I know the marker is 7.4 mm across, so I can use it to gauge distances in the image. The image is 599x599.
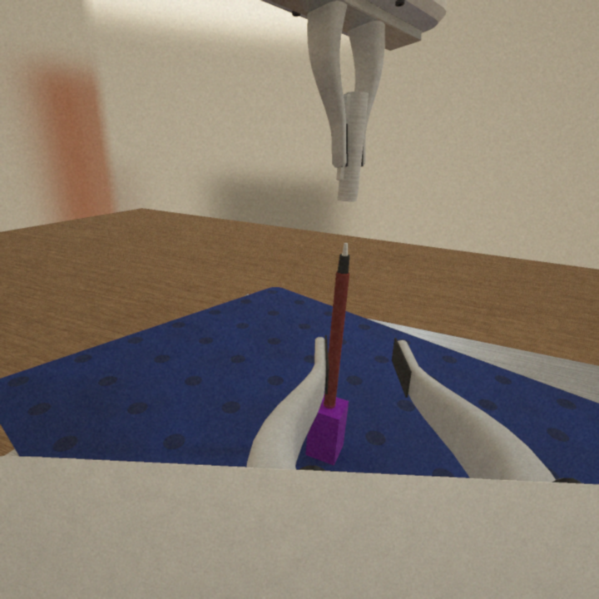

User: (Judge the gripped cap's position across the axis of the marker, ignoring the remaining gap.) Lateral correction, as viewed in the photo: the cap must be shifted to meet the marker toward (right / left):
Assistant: Right
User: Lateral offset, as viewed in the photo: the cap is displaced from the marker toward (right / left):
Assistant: Left
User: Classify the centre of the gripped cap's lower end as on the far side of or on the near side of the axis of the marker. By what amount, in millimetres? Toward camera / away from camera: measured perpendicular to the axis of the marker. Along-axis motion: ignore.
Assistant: Unclear from this view: somewhere between 3 mm to the near side and 9 mm to the far side. I'd look again from closer, or from another side.
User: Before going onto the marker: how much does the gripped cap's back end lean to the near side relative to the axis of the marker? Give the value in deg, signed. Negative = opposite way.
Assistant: 0
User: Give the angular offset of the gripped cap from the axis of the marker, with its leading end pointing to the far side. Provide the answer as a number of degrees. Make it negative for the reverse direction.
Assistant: 0
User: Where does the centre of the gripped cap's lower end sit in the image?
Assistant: (347, 200)
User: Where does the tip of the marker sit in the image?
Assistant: (345, 243)
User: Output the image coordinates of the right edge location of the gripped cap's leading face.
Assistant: (357, 200)
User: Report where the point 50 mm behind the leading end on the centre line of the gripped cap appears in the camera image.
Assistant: (355, 109)
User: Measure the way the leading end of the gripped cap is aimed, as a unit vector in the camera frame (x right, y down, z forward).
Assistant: [-0.05, 0.92, 0.38]
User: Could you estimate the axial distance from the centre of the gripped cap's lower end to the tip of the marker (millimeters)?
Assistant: 26 mm
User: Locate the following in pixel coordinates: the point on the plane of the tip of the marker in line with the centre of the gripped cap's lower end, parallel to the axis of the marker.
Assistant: (343, 241)
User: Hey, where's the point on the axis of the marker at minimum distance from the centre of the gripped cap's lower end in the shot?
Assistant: (350, 201)
